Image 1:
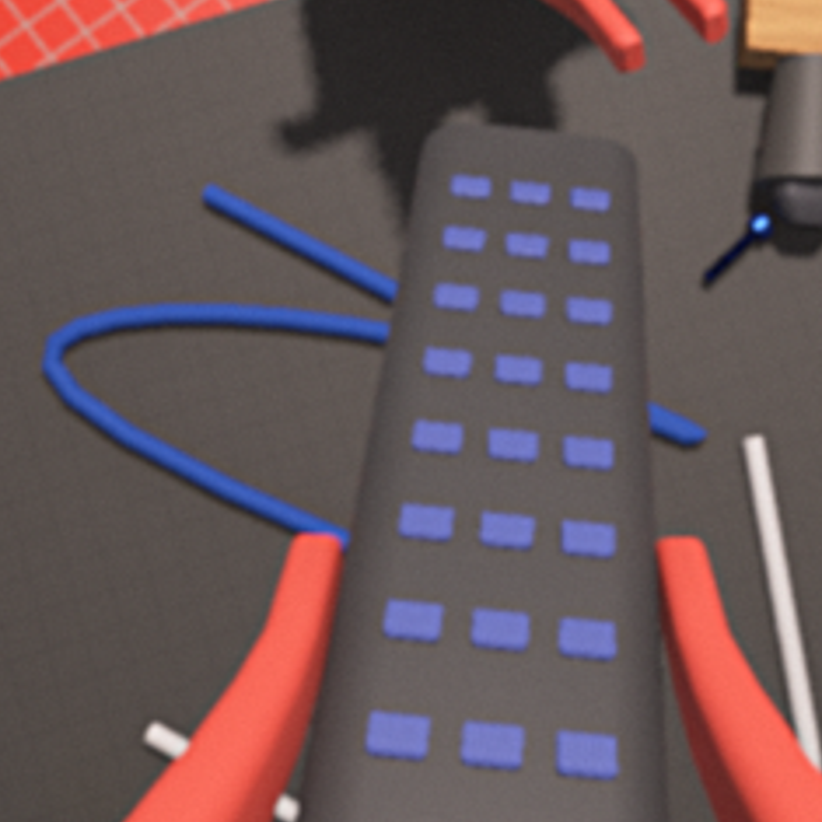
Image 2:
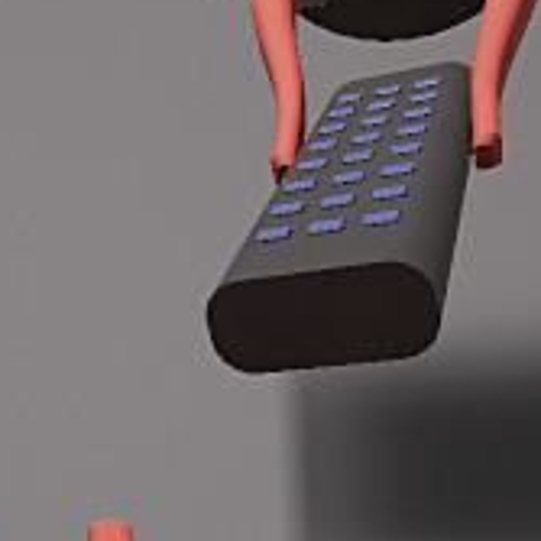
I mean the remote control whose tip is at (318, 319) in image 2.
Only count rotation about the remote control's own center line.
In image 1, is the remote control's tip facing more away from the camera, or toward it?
away
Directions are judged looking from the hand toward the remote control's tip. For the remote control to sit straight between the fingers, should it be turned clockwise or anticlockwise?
anticlockwise
